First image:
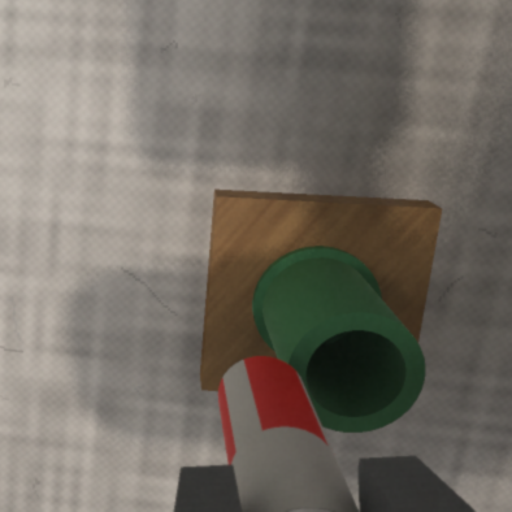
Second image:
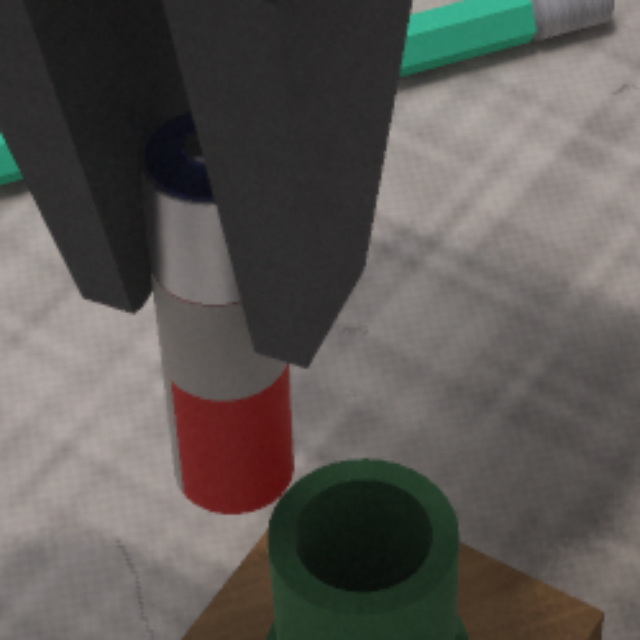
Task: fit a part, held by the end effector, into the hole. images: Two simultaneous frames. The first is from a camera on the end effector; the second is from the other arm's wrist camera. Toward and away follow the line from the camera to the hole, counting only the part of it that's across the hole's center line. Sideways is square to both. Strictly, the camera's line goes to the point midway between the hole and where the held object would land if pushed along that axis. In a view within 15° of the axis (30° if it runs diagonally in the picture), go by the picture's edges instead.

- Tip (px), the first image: (260, 394)
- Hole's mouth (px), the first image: (355, 374)
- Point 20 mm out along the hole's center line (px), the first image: (399, 450)
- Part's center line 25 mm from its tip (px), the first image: (290, 498)
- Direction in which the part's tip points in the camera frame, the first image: [0.09, -0.21, 0.97]
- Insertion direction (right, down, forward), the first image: [0.08, -0.25, 0.97]
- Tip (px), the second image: (234, 469)
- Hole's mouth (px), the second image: (363, 535)
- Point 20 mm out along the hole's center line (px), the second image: (359, 431)
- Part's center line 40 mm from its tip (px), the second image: (214, 225)
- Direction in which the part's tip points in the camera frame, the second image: [-0.03, 0.59, 0.80]
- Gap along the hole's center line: 5 mm
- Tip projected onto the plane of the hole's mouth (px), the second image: (237, 492)
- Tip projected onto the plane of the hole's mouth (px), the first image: (257, 379)
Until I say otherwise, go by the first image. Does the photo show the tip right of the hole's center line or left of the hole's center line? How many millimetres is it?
Left, 16 mm
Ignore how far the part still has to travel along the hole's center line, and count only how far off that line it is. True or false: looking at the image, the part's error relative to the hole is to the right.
False
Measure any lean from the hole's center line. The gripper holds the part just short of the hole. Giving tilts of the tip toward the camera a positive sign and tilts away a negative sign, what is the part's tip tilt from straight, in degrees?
-2°
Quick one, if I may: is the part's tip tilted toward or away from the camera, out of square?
Away
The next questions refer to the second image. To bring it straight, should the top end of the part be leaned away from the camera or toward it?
Lean it 2 degrees toward the camera.
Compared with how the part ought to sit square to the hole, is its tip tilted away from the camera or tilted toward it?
Toward it
